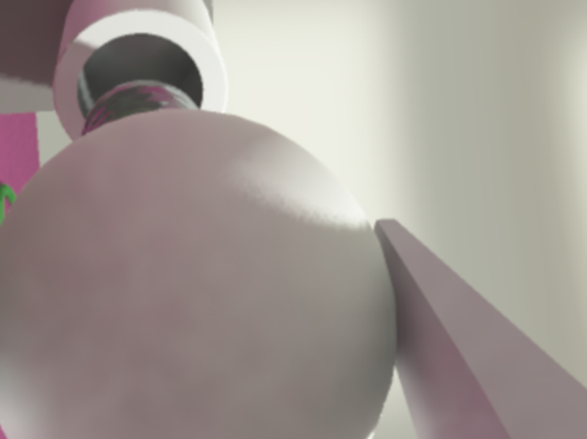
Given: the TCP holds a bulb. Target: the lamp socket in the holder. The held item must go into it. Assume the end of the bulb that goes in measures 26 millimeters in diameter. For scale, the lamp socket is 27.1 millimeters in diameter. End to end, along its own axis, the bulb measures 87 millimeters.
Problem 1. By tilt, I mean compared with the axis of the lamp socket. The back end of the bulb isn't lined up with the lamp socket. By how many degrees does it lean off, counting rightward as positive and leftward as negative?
+4.5°
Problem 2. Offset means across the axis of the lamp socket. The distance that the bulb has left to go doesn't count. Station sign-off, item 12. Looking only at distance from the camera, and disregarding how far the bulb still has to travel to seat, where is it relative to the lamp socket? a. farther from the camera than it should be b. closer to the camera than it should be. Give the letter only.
a
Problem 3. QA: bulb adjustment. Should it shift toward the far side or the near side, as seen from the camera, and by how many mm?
Near side, 5.2 mm
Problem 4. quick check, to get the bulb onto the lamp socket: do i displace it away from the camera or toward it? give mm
toward the camera, 5.2 mm
